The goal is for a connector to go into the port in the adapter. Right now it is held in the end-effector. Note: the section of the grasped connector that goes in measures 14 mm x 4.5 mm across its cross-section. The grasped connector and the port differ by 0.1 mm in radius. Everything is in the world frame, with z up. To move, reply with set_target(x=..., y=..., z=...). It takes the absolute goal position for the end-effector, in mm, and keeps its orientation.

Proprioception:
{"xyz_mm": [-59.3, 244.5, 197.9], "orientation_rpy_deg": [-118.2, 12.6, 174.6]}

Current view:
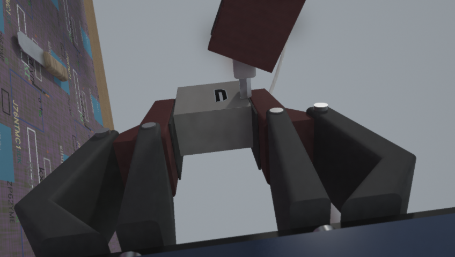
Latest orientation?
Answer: [-118.2, 12.6, 174.6]
